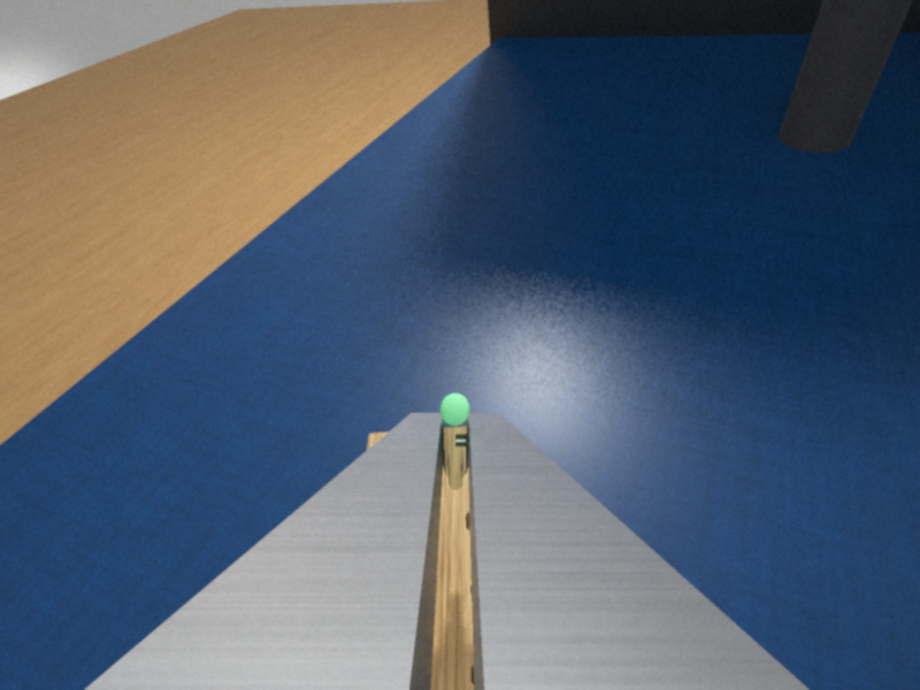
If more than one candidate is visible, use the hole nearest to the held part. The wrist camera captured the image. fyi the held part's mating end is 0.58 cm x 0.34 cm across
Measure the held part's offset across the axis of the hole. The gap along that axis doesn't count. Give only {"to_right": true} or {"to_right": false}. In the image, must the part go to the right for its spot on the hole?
{"to_right": true}

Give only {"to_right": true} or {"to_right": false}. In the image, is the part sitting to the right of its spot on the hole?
{"to_right": false}

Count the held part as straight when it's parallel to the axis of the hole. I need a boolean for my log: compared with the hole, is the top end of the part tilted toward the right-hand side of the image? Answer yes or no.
yes
